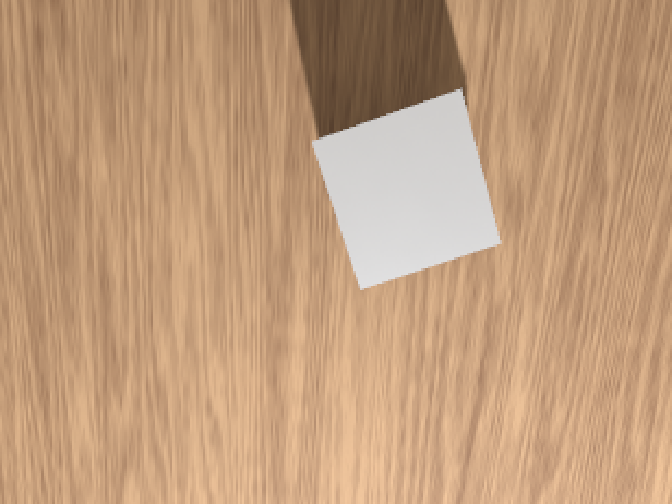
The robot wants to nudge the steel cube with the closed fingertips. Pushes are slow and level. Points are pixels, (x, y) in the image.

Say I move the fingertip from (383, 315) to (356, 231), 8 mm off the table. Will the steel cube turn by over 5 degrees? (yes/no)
yes
